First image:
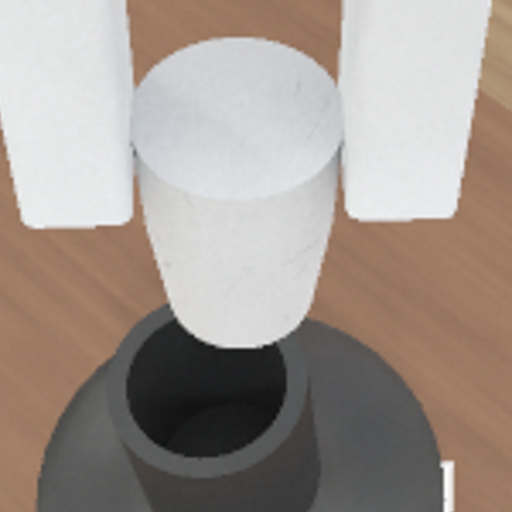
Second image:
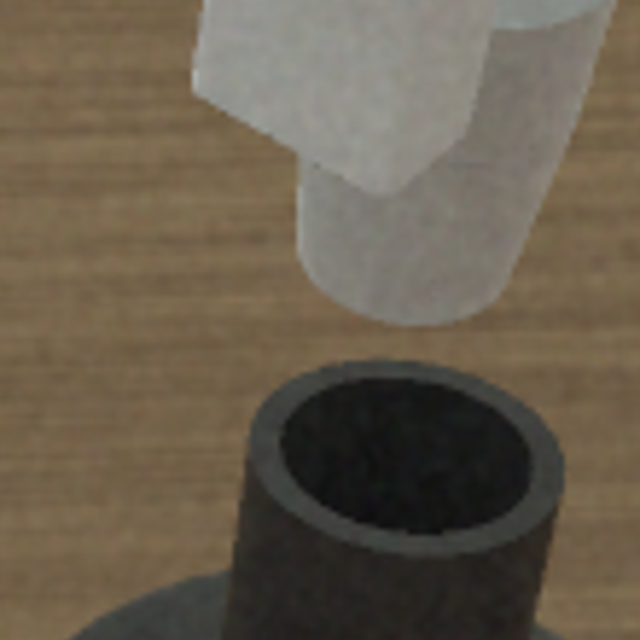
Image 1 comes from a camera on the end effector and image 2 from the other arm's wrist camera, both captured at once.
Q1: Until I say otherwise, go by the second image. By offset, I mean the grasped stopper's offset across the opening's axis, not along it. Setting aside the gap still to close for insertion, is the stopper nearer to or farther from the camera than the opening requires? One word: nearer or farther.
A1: nearer
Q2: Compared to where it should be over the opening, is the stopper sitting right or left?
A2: left
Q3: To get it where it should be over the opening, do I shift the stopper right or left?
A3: right
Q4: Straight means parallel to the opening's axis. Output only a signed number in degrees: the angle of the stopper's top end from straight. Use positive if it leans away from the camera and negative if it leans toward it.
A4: -7.2
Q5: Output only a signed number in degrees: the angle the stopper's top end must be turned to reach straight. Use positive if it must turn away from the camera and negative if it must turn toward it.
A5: 7.2
